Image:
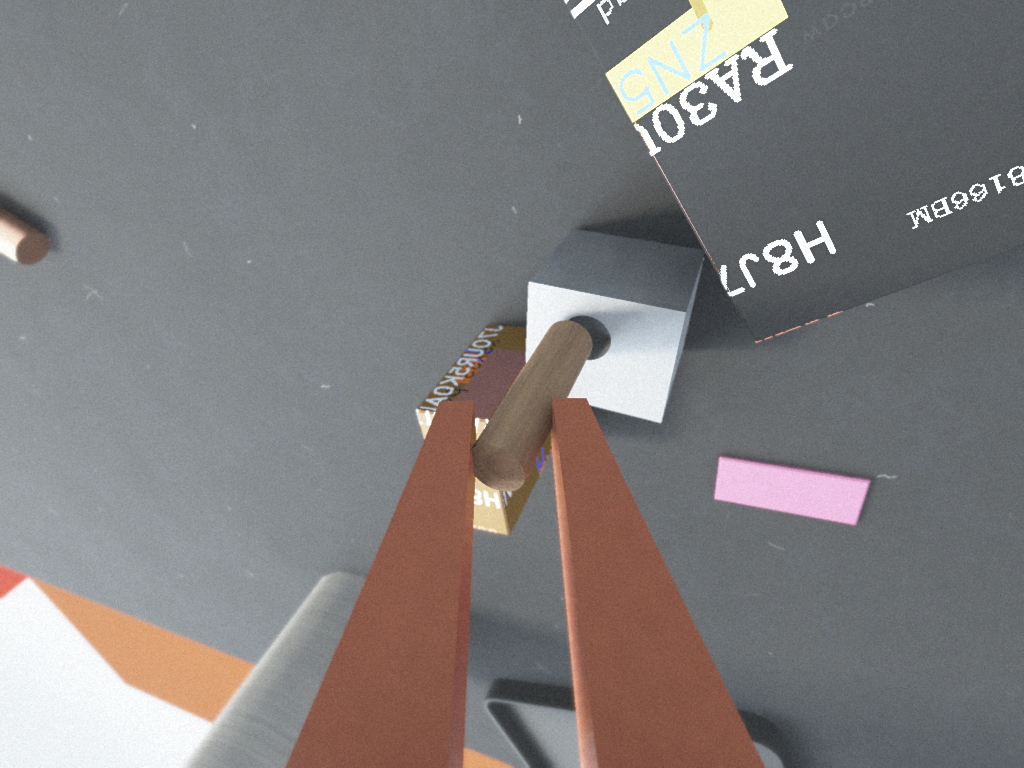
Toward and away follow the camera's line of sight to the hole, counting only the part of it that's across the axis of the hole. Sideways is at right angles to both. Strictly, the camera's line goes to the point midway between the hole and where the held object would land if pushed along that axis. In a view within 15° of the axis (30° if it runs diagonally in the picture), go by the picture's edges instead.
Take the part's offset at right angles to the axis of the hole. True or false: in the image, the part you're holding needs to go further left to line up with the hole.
False

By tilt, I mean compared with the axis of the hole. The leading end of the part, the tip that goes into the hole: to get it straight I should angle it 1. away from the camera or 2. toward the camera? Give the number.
1

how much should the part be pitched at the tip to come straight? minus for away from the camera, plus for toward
-1.7°

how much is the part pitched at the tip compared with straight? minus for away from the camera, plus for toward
+1.7°
